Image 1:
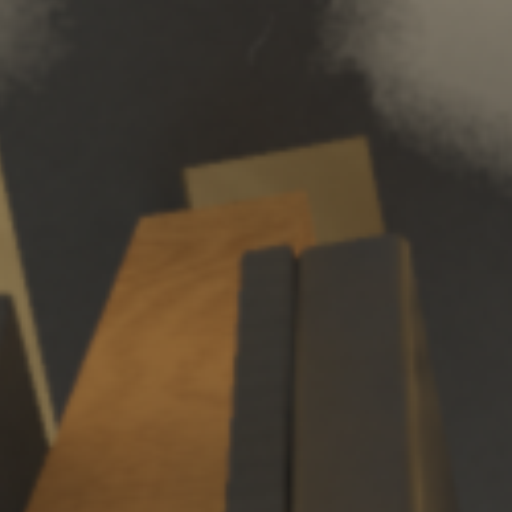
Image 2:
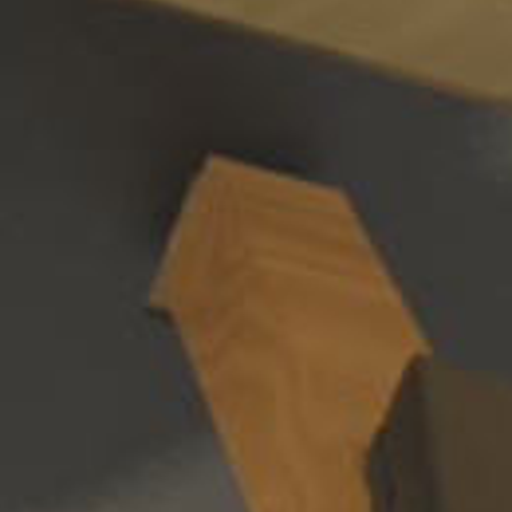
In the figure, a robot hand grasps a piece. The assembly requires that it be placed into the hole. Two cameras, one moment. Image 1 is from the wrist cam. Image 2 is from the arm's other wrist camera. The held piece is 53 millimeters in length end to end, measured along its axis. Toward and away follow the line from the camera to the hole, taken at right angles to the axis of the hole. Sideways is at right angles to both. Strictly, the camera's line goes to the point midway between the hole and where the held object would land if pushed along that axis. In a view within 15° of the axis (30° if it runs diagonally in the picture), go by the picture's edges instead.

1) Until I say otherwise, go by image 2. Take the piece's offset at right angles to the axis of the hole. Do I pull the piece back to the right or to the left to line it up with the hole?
left

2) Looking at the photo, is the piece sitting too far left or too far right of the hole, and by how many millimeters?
Too far right, 1.1 mm

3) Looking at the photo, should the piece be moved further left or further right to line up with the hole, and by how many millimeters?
Further left, 1.1 mm

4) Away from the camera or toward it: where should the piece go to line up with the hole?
Away from it

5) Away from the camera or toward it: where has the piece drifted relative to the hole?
Toward it
